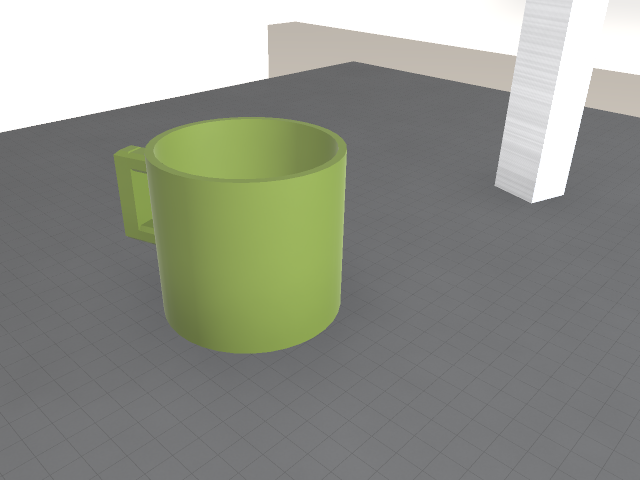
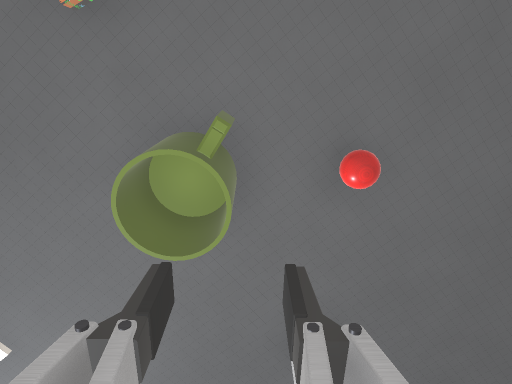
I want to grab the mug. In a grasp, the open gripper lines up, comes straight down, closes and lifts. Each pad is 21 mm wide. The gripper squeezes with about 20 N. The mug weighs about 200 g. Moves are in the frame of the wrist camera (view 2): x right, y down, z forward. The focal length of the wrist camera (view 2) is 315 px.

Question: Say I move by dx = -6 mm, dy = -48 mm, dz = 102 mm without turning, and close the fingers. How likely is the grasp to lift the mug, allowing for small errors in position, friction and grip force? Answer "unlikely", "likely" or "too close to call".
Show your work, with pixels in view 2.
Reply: Open fingertips: (198, 188) and (265, 189)
Their height above the table: 32 mm
Way in: clear.
The fingers overlap it by 44 mm from their tips.
Width at the pads: 5 mm
Once gripped, the pads press on it about 5° from head-on.
Weight: about 200 g
Center of mass: (188, 182), 36 mm horizontally from the middle of where it's gripped
The pads can hold that.
Answer: likely

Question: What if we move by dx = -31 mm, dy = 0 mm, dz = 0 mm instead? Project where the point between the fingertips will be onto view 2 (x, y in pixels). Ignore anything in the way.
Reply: (167, 283)

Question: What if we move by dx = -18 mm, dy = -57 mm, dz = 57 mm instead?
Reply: (209, 175)
